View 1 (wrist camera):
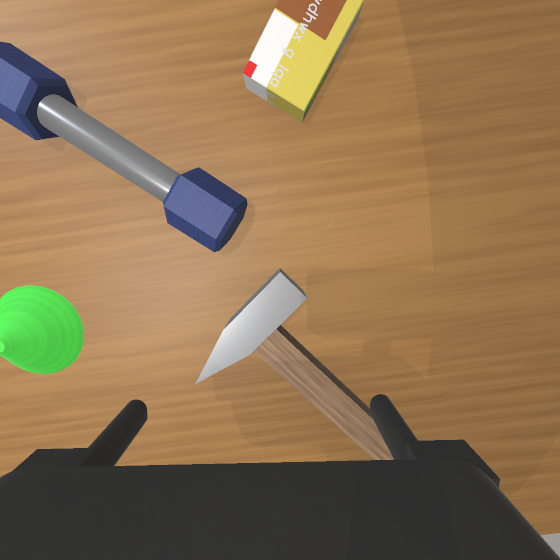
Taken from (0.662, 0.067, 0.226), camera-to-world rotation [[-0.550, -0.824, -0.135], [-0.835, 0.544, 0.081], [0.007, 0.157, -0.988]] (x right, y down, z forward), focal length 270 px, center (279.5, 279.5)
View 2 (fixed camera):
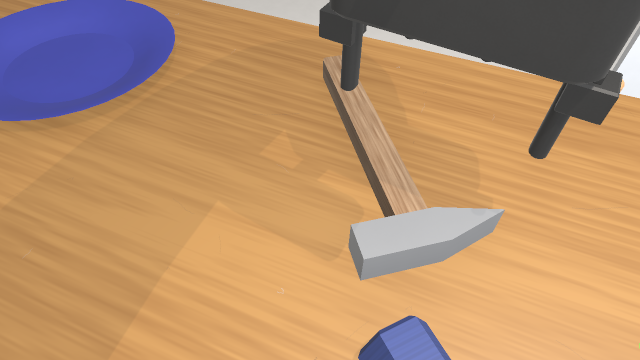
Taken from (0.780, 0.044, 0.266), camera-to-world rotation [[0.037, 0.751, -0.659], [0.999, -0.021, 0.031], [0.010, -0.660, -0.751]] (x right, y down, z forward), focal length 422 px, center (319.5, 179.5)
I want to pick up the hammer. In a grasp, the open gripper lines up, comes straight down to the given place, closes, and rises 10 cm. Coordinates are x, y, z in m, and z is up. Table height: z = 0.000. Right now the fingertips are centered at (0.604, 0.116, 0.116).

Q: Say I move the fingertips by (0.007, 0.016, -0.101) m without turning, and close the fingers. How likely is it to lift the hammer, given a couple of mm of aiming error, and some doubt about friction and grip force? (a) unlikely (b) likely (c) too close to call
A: c

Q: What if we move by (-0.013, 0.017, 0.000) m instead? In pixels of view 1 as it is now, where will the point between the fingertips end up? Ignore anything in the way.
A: (243, 448)

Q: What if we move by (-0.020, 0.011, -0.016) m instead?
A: (264, 428)
